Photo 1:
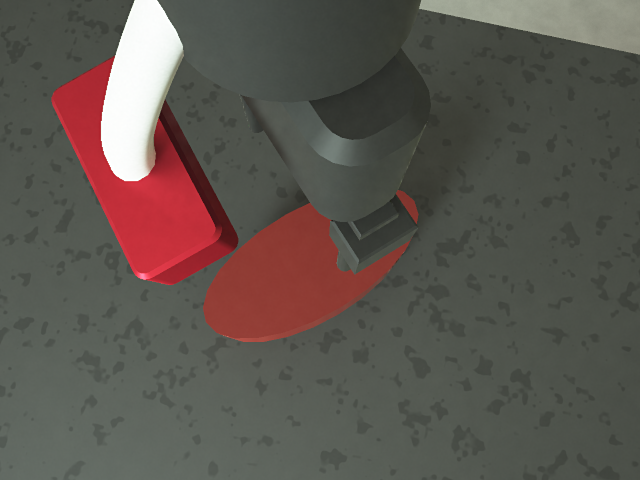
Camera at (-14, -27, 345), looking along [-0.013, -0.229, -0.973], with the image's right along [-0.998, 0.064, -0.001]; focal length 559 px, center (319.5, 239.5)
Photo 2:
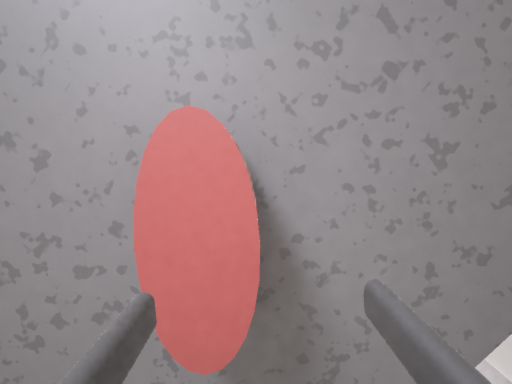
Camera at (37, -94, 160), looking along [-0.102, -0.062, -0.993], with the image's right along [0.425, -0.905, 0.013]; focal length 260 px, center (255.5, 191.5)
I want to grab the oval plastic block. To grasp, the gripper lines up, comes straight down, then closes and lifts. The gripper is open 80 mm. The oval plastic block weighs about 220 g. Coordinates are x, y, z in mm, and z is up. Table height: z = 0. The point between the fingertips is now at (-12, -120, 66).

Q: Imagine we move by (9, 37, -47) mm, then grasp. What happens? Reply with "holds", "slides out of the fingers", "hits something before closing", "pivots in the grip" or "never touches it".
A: holds
